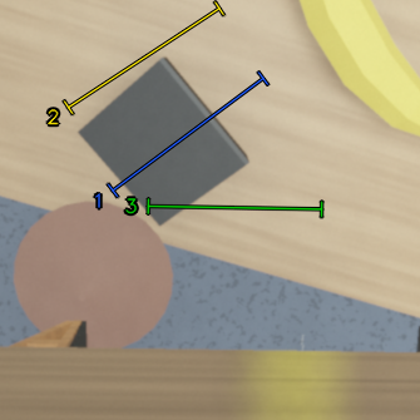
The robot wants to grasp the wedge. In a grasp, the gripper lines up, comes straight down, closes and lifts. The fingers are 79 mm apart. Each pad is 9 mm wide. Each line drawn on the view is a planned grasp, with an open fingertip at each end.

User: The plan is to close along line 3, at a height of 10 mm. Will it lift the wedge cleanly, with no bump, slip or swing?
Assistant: No
